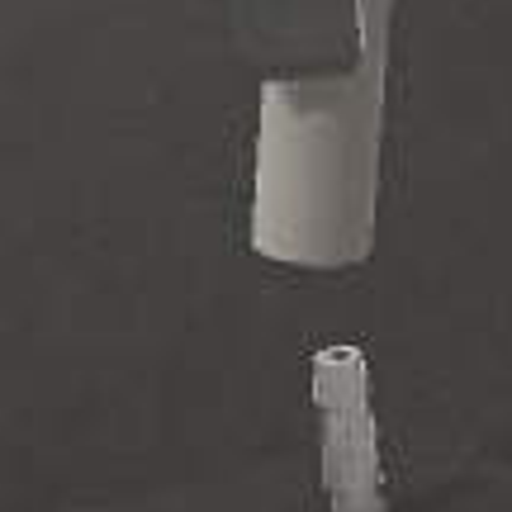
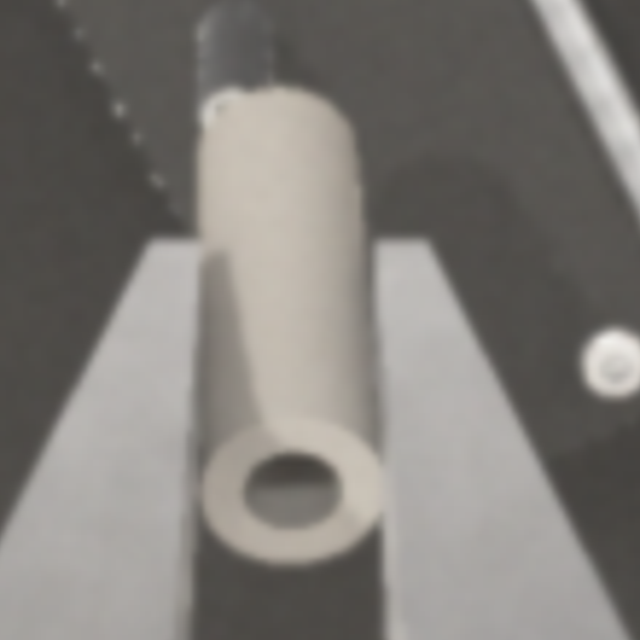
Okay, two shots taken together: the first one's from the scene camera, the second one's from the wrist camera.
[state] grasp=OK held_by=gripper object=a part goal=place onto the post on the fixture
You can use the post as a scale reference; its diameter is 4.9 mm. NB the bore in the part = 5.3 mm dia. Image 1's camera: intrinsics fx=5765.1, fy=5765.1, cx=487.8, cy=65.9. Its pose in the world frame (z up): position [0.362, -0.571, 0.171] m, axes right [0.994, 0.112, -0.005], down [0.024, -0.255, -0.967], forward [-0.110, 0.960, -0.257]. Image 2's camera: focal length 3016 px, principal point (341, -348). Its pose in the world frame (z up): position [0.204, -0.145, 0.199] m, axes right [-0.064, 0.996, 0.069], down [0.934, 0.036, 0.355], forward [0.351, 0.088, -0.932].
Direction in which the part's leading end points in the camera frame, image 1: [-0.08, 0.96, 0.28]
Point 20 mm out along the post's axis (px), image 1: (306, 120)
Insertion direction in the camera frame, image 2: [-0.02, -0.25, 0.97]
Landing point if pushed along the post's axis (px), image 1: (324, 344)
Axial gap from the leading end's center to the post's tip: 8 mm
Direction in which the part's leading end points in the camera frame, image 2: [-0.05, -0.43, 0.90]
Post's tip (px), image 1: (337, 355)
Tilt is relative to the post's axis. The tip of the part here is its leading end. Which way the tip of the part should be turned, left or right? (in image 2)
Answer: It should be turned to the right.
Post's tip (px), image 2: (232, 118)
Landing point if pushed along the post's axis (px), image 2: (277, 98)
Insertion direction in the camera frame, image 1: [0.12, 0.95, 0.30]
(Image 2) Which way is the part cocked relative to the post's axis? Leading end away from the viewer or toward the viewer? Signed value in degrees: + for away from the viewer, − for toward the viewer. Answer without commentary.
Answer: -11.1
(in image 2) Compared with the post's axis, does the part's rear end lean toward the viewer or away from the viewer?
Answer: Away
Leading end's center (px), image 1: (311, 249)
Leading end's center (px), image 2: (277, 151)
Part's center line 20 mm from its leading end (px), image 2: (287, 363)
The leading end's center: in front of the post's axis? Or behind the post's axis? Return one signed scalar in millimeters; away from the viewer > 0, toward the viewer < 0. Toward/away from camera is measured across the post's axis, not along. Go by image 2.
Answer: -1
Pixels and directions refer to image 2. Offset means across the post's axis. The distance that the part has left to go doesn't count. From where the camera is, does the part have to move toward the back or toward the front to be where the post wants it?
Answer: back
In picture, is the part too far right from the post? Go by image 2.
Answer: Yes
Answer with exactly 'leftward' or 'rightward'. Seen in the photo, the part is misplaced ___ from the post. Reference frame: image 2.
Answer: rightward
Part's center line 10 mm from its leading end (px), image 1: (320, 130)
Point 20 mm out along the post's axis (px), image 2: (226, 258)
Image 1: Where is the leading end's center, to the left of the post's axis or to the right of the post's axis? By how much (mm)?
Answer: 1 mm left
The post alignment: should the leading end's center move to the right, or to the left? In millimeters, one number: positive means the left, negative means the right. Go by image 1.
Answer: -1
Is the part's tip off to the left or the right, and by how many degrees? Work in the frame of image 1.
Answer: The left, 11.3°
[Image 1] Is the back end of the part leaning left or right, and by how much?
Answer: Right, 11.3°
